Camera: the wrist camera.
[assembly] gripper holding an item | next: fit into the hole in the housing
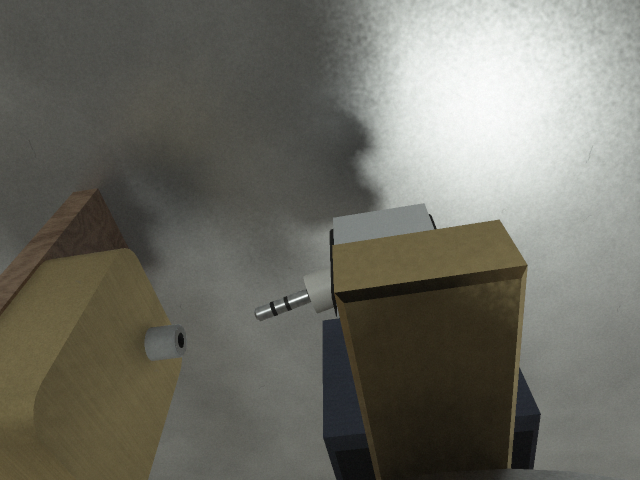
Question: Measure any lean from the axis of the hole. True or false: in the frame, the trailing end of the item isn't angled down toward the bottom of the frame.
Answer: True

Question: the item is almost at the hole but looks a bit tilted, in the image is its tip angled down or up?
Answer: its tip is angled down.

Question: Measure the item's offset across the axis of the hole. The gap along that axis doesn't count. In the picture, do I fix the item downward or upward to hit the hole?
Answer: Fix it downward in the picture.

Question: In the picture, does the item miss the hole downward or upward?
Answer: It misses upward in the picture.

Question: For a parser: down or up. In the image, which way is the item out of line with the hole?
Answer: up
